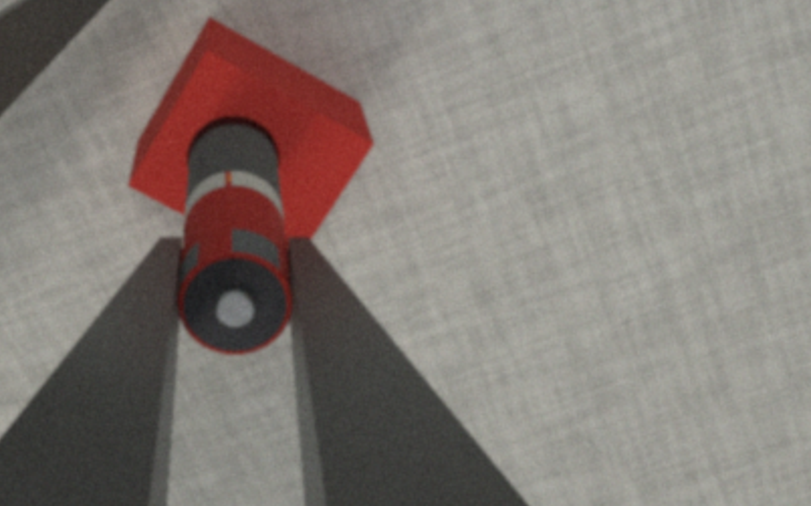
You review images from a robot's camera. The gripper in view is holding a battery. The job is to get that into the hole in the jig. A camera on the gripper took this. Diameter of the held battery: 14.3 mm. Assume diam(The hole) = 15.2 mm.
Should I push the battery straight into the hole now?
Yes. It's lined up and straight, so push it straight in.

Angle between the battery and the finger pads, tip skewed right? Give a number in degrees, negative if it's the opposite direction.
0

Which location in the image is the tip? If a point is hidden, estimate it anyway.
(233, 166)

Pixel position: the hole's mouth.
(233, 160)

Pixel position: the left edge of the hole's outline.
(186, 160)

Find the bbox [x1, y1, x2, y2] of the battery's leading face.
[189, 124, 277, 206]

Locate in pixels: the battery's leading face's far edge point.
(233, 207)

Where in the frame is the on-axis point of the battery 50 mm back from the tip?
(235, 305)

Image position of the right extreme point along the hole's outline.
(279, 159)

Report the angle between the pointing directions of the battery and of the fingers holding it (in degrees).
1°

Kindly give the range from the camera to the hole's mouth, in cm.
20.1 cm

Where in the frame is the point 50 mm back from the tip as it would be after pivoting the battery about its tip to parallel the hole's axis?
(234, 305)

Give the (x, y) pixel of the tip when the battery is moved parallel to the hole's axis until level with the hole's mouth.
(233, 159)

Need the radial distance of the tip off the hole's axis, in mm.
0.0 mm
